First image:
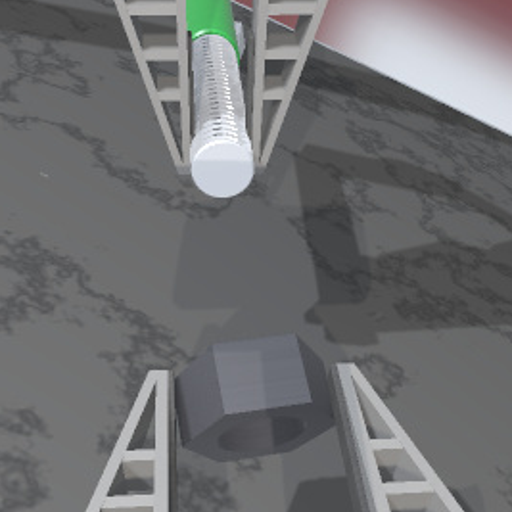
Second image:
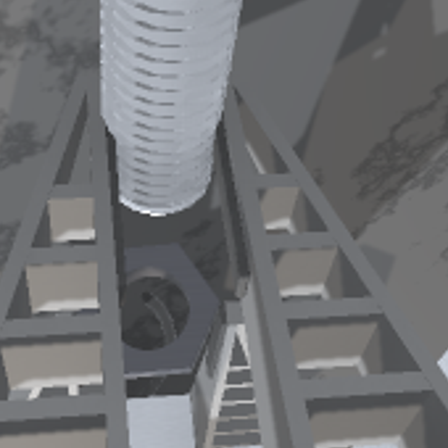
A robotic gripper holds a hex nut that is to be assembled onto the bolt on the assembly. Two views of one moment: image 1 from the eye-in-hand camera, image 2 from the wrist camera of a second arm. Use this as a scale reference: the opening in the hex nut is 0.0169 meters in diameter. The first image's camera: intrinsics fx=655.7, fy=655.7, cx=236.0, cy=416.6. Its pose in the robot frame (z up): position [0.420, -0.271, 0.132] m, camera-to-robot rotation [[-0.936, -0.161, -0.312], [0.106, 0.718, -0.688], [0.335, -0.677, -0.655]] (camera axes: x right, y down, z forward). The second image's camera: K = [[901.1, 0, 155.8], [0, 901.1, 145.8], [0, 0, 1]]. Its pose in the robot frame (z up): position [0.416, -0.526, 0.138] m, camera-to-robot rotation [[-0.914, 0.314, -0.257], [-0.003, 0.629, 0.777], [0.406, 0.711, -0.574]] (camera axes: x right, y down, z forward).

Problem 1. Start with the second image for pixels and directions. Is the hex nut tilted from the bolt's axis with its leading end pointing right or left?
Left
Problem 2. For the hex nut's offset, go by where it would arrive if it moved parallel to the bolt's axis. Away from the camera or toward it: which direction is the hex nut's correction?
Toward the camera.
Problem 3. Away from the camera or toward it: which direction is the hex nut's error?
Away from the camera.
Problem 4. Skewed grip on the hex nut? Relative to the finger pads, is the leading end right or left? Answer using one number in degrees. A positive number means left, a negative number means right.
7
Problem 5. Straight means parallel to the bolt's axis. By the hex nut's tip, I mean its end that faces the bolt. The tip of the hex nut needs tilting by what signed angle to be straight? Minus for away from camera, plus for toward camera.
-18°
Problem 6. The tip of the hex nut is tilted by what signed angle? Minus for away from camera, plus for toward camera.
+18°
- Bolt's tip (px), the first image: (222, 171)
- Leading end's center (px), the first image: (248, 369)
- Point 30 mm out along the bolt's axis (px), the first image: (231, 247)
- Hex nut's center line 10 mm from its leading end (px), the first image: (257, 417)
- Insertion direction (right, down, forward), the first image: [-0.07, -0.78, 0.62]
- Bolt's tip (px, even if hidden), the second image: (157, 169)
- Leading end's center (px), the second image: (147, 307)
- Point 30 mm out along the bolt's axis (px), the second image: (149, 263)
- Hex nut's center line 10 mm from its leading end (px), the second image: (150, 313)
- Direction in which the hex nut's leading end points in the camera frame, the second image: [-0.05, -0.29, -0.96]
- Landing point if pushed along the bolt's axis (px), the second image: (162, 139)
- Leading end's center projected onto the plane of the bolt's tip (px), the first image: (227, 189)
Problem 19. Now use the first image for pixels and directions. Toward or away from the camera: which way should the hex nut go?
Toward the camera
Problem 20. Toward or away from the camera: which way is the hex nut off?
Away from the camera
